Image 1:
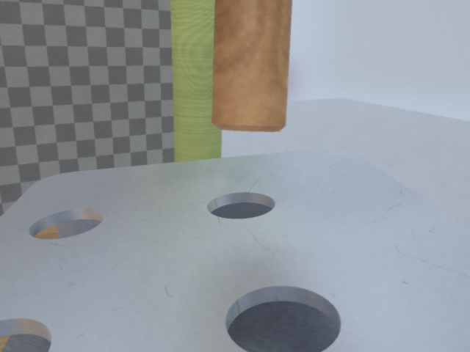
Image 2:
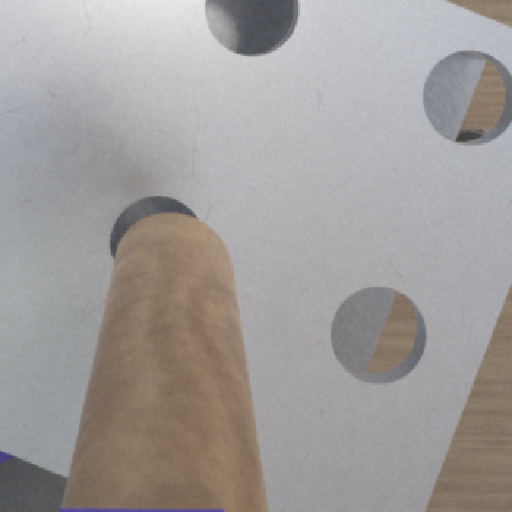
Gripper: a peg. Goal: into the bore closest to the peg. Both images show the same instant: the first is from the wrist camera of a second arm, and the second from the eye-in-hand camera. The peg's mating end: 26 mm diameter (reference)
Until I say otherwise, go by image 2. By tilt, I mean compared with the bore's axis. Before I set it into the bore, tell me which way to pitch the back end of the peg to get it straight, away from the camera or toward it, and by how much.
Toward the camera by 3°

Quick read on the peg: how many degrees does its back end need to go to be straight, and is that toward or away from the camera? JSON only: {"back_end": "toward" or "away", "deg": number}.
{"back_end": "toward", "deg": 3}

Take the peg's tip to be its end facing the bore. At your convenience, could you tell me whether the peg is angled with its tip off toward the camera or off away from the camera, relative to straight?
Toward

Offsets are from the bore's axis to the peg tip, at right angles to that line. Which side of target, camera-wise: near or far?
Near.

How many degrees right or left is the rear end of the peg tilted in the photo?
11° left.

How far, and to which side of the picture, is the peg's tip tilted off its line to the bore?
11° to the right

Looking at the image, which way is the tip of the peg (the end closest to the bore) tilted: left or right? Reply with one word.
right
